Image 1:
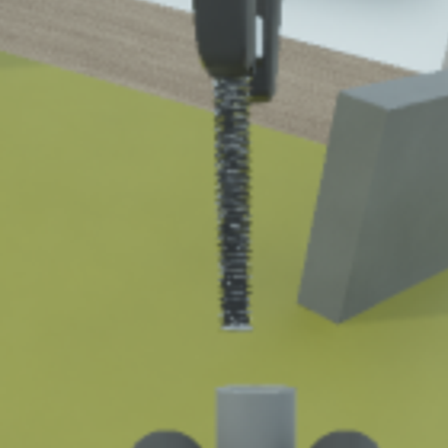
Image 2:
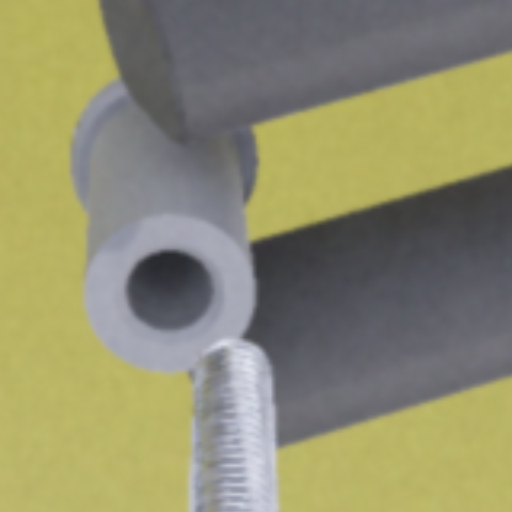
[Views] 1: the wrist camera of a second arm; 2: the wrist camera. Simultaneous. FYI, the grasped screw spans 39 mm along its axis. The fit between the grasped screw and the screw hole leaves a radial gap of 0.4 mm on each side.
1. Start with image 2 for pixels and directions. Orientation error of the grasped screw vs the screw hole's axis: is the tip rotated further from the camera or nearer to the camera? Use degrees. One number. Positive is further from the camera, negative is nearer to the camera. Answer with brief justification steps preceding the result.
If it were straight, the grasped screw would be seen about 25° from end-on
It's seen about 26° from end-on
Its tail end leans 26 - 25 = 1° further from the camera, so its tip points nearer to the camera
Answer: -1
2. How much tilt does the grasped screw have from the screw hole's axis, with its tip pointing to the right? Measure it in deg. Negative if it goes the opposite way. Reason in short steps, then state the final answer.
Tip at [232, 372]
10 mm back along its center line: [233, 445]
If it were straight, that would be at [239, 442]
The difference has a component of 6.3 px to the left
At about 16.88 px/mm, that's 6.3 / 16.88 = 0.4 mm
Its tail end leans asin(0.4 / 10) = 2° that way, so its tip points to the right
Answer: 2
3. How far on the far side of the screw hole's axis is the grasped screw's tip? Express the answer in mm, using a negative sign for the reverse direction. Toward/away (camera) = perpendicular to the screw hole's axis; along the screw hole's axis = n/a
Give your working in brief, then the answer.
Image 2: tip at [232, 372], screw hole at [169, 294]
Image 1: tip at [235, 331], screw hole at [255, 389]
Let g be the gap along the axis, d the offset away from image 2's camera, and s the offset to the right in image 2
s ≈ 3.7 mm
In image 2 it looks 5.0 mm out along the axis: 0.39 g + 0.92 d - 0.03 s = 5.0
In image 1 it looks 7.6 mm out along the axis: 0.99 g + 0.01 d - 0.1 s = 7.6
Solving: g = 8.0 mm, d = 2.2 mm
Answer: 2.2
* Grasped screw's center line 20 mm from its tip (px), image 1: [233, 175]
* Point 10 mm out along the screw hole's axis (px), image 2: [172, 357]
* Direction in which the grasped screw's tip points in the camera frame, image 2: [0.00, -0.43, 0.90]
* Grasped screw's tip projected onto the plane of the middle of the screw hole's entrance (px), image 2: [227, 321]
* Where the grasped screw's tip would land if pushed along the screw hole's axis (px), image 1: [235, 391]
